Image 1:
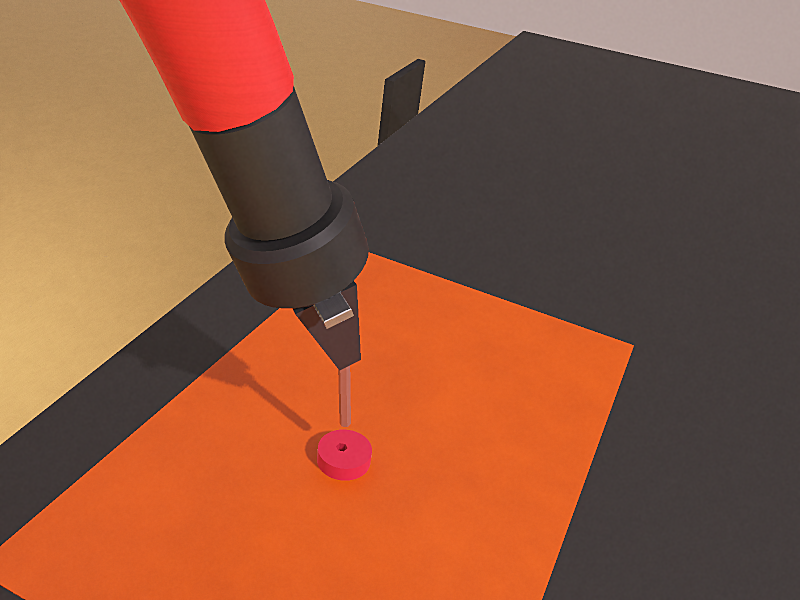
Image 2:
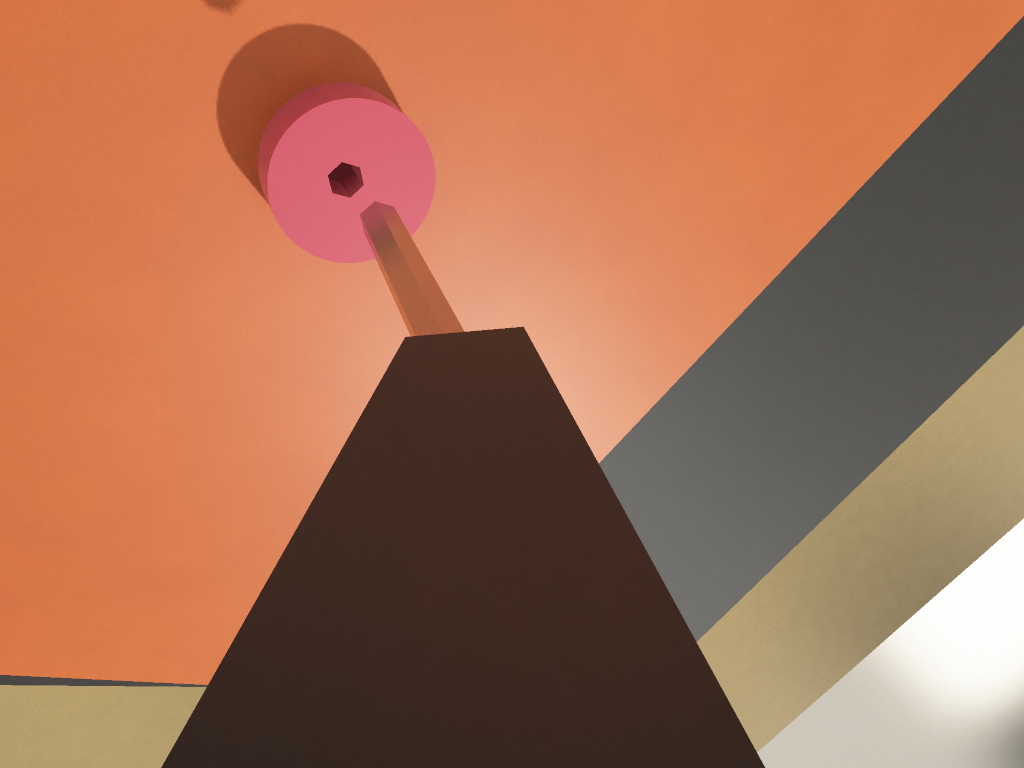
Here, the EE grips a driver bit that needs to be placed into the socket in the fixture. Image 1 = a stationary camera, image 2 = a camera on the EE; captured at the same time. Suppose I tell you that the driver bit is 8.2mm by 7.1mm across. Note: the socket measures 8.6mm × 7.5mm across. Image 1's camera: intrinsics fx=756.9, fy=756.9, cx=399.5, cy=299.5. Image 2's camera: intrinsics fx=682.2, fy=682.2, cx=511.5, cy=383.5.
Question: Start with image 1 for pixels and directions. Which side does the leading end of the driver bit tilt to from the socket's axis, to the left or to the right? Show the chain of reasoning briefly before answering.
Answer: Leading end at (345, 423)
30 mm back along its center line: (344, 391)
If it were straight, that would be at (348, 391)
The difference has a component of 4.3 px to the left
At about 1.47 px/mm, that's 4.3 / 1.47 = 2.9 mm
Its tail end leans asin(2.9 / 30) = 6° that way, so its leading end points to the right
Final answer: Right
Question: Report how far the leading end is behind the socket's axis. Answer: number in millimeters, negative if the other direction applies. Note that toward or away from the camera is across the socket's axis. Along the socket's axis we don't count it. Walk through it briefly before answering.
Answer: Image 1: leading end at (345, 423), socket at (341, 447)
Image 2: leading end at (378, 218), socket at (346, 180)
Let g be the gap along the axis, d the offset away from image 1's camera, and s the offset to the right in image 1
s ≈ 0.7 mm
In image 1 it looks 16.3 mm out along the axis: 0.71 g + 0.71 d = 16.3
In image 2 it looks 9.6 mm out along the axis: 0.43 g - 0.63 d + 0.65 s = 9.6
Solving: g = 22.3 mm, d = 0.7 mm
Final answer: 0.7
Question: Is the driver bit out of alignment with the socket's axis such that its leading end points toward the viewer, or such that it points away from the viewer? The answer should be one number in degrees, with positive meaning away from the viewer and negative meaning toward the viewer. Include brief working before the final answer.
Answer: Leading end at (345, 423)
30 mm back along its center line: (344, 391)
If it were straight, that would be at (348, 391)
The difference has a component of 0.0 px toward the viewer
At about 0.96 px/mm, that's 0.0 / 0.96 = 0.0 mm
Its tail end leans asin(0.0 / 30) = 0° that way
Final answer: 0
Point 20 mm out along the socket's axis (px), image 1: (343, 426)
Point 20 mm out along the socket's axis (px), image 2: (371, 216)
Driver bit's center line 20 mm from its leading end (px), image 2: (400, 262)
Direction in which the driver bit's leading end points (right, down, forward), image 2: [-0.35, -0.58, 0.74]
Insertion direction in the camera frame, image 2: [-0.43, -0.58, 0.69]
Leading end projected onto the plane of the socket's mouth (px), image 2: (349, 178)
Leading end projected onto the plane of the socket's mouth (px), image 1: (342, 446)
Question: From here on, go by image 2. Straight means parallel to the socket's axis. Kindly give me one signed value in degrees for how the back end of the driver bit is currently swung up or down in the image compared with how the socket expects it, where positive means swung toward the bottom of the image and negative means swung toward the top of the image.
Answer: -2°
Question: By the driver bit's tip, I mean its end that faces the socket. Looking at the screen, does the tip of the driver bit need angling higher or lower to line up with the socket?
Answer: Higher
